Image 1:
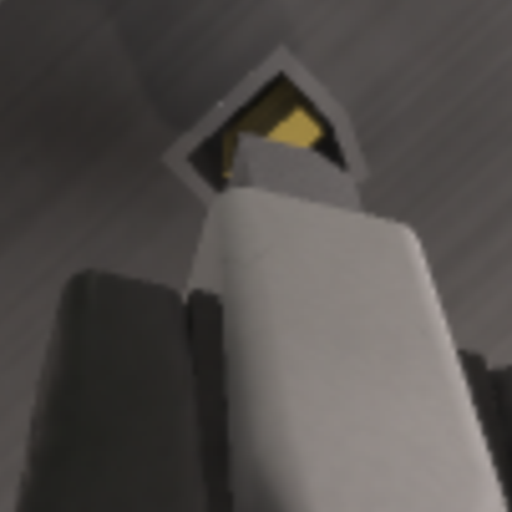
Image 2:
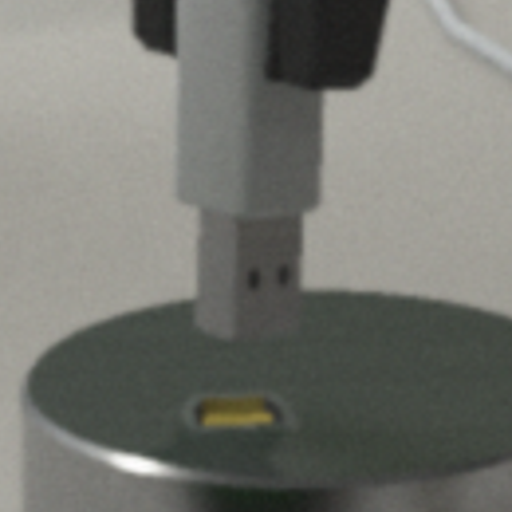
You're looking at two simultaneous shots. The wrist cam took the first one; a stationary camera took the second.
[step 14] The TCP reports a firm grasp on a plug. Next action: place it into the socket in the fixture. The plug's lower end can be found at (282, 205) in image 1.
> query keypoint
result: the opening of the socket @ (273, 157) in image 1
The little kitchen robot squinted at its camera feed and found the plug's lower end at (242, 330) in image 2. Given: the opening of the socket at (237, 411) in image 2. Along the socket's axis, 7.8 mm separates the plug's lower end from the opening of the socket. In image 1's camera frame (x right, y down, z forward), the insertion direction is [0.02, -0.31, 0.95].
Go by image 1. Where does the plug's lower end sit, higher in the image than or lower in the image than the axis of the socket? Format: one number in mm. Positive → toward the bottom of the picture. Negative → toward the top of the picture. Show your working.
Tip at (282, 205), socket at (273, 157)
Gap along the axis ≈ 7.8 mm
Pushed straight in, it lands at (278, 175)
Its miss has a component of 18.6 px toward the bottom of the picture
Scale that way ≈ 15.48 px/mm
Offset = 18.6 / 15.48 = 1.2 mm
Final answer: 1.2
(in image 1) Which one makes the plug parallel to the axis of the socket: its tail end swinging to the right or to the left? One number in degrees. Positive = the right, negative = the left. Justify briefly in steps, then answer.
Tip at (282, 205)
30 mm back along its center line: (327, 419)
If it were straight, that would be at (302, 354)
The difference has a component of 26.7 px to the right
At about 20.08 px/mm, that's 26.7 / 20.08 = 1.3 mm
Its tail end leans asin(1.3 / 30) = 2° that way, so its tip points to the left
Final answer: -2
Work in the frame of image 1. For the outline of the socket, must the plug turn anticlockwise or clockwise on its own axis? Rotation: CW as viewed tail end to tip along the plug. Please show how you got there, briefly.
Across its tip, its midline runs from (223, 192) to (340, 219)
Matched to the socket, that would run from (241, 164) to (322, 246)
So it's rolled about 32° anticlockwise
Final answer: Clockwise
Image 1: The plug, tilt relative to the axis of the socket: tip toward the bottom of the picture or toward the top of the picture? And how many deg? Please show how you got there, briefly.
Tip at (282, 205)
30 mm back along its center line: (327, 419)
If it were straight, that would be at (302, 354)
The difference has a component of 66.5 px toward the bottom of the picture
At about 19.08 px/mm, that's 66.5 / 19.08 = 3.5 mm
Its tail end leans asin(3.5 / 30) = 7° that way, so its tip points toward the top of the picture
Final answer: Up, 7°
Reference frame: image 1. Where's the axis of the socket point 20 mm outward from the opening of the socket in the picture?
(284, 238)
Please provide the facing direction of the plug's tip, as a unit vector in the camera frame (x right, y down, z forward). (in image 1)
[-0.03, -0.42, 0.91]
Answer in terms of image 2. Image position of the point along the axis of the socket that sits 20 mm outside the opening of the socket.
(236, 210)
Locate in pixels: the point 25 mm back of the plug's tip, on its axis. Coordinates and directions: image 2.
(250, 68)
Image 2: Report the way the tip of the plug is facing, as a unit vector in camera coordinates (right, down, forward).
[-0.01, 0.97, 0.25]
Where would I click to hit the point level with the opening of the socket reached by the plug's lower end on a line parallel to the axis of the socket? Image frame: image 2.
(242, 407)
